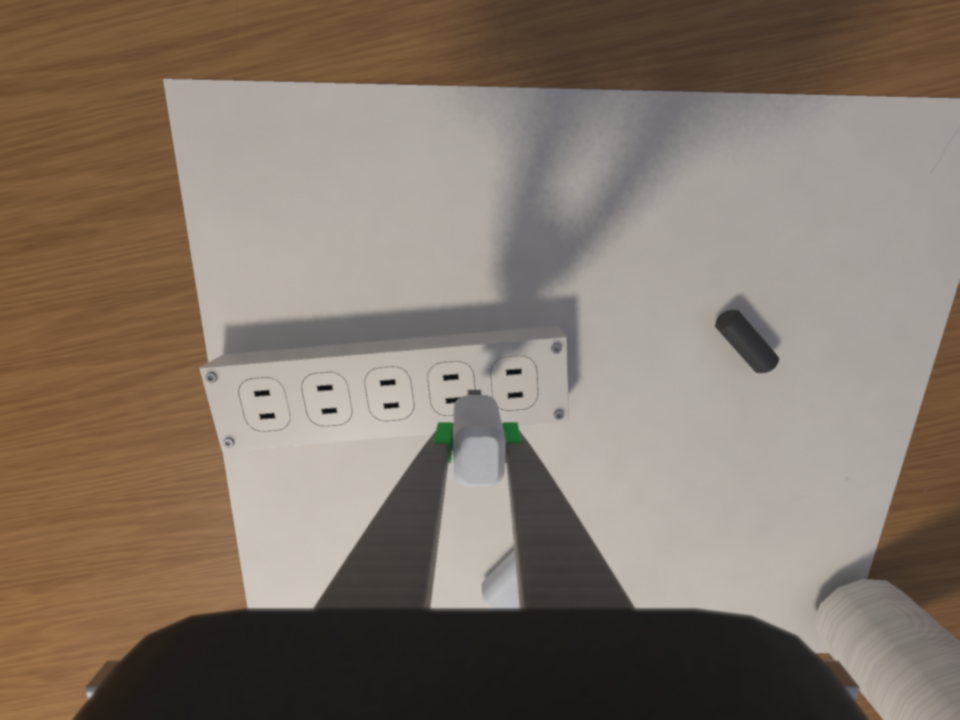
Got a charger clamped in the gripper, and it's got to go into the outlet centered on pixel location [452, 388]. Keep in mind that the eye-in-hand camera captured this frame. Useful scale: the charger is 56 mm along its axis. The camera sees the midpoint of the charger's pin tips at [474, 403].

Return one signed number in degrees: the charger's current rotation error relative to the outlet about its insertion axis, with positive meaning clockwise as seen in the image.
5

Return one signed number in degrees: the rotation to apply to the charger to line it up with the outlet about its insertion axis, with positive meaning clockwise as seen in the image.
-5

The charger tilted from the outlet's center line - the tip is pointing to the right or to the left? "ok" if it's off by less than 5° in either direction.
ok

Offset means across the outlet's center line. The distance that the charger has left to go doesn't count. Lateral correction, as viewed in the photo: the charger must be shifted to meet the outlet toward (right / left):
Left

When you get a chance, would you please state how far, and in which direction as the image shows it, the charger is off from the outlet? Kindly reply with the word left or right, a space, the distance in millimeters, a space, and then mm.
right 11 mm

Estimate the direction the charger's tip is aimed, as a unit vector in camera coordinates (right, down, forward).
[-0.05, -0.27, 0.96]

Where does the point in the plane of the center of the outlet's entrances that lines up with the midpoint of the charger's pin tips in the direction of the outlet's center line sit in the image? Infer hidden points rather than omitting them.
[474, 388]

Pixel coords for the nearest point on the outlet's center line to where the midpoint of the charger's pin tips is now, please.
[450, 403]

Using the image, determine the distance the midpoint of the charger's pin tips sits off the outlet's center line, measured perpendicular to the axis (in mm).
11
